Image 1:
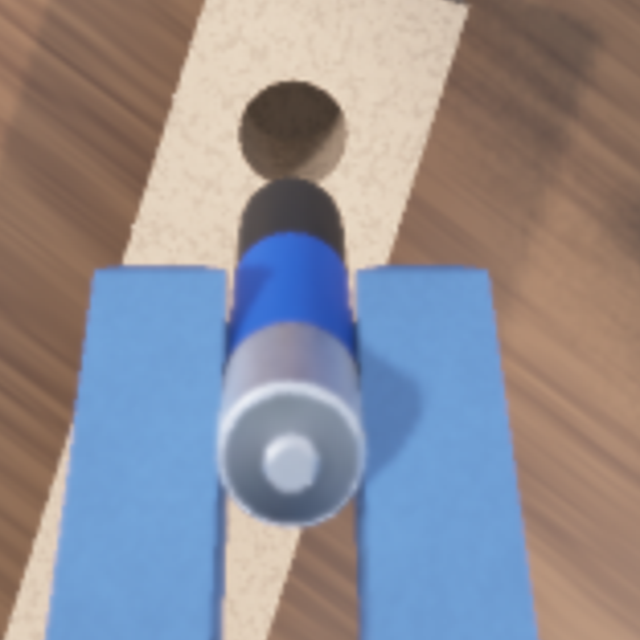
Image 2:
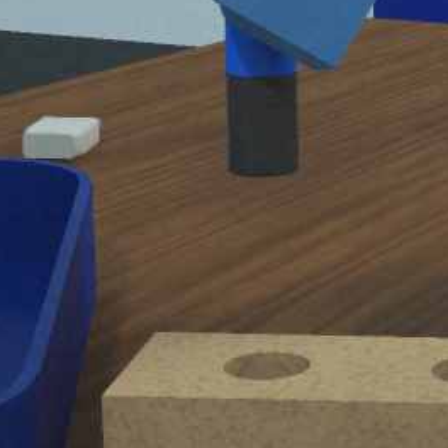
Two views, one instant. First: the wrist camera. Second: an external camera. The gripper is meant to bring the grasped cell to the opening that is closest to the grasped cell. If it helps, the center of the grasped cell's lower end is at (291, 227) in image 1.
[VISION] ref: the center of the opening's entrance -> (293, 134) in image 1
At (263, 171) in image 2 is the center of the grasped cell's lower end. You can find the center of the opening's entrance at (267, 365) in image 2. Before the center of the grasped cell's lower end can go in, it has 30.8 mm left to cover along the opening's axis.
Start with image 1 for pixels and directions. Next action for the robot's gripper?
It's lined up and straight, so guide it straight in.

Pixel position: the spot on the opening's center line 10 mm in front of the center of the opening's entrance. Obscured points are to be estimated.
(293, 160)

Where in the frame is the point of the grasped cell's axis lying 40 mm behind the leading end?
(291, 429)

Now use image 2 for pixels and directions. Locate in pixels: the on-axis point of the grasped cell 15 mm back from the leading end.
(261, 73)

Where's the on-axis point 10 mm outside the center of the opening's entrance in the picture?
(265, 303)

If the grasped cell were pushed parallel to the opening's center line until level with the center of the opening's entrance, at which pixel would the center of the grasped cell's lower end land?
(268, 366)

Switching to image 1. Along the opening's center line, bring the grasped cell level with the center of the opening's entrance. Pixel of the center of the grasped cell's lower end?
(291, 135)
